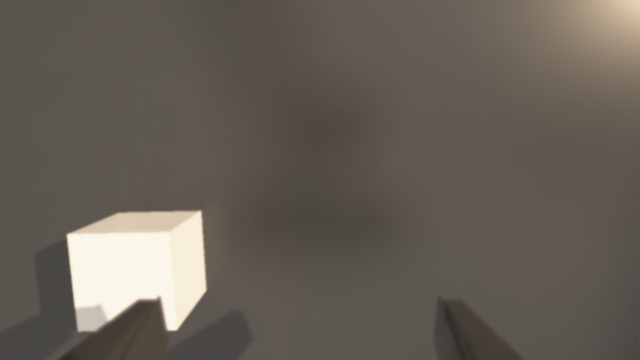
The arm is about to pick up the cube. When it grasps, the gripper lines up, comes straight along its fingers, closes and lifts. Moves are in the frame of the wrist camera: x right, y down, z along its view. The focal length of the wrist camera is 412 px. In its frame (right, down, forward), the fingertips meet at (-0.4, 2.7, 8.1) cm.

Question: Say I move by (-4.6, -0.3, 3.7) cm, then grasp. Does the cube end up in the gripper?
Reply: Yes

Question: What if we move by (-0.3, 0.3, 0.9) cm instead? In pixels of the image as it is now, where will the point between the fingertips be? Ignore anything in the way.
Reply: (287, 320)

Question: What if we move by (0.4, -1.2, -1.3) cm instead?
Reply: (322, 270)
